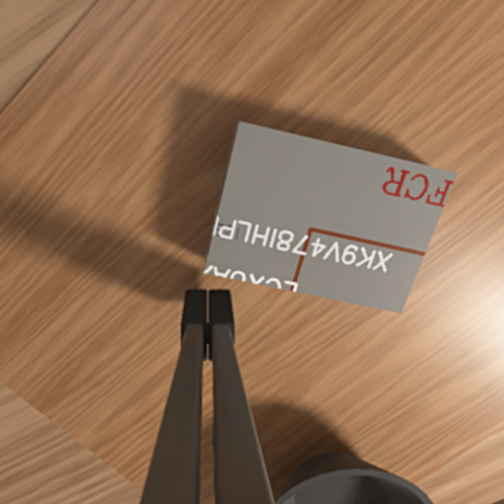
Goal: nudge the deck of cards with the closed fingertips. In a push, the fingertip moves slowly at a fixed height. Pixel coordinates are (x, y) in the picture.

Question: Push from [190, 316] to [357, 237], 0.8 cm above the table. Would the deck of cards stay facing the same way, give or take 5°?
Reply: No.
